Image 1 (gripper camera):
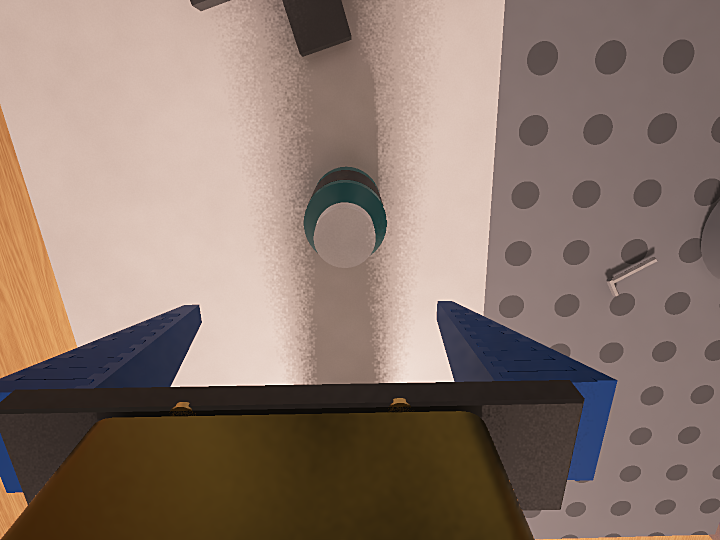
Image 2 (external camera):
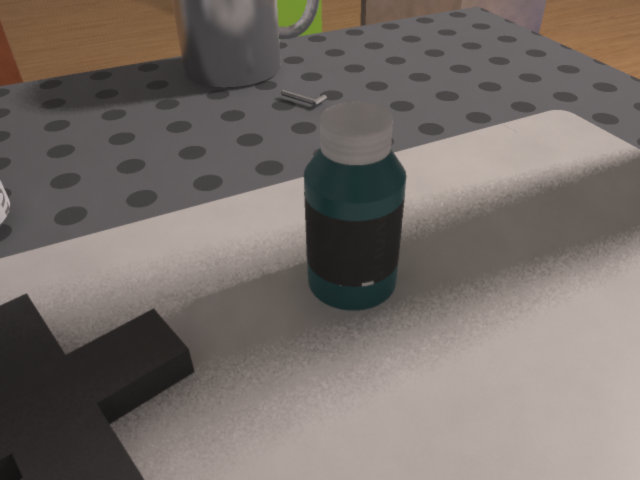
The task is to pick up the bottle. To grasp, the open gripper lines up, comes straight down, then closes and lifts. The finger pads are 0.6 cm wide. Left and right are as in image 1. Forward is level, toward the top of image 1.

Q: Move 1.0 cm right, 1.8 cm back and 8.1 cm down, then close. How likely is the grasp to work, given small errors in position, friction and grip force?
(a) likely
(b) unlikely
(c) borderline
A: b

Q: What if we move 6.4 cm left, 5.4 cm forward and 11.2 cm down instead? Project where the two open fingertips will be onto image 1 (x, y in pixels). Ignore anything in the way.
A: (128, 110) and (269, 109)

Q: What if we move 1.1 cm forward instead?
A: (195, 278) and (439, 274)

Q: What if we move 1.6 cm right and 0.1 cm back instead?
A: (257, 316) and (491, 313)

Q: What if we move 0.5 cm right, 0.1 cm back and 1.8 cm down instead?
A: (233, 290) and (440, 287)

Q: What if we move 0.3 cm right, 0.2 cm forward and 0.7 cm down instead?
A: (218, 297) and (442, 294)

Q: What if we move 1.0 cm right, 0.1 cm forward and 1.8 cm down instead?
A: (250, 284) and (458, 281)

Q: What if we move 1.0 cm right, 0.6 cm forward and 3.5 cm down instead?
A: (258, 254) and (448, 251)

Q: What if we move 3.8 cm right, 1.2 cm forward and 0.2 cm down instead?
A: (331, 270) and (569, 266)
